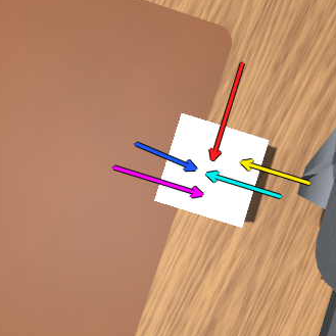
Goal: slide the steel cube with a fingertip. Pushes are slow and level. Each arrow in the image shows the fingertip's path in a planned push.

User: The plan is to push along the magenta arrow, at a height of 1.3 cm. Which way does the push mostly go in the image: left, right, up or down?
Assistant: right

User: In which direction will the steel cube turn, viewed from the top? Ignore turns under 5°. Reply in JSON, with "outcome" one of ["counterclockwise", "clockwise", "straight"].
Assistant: {"outcome": "counterclockwise"}
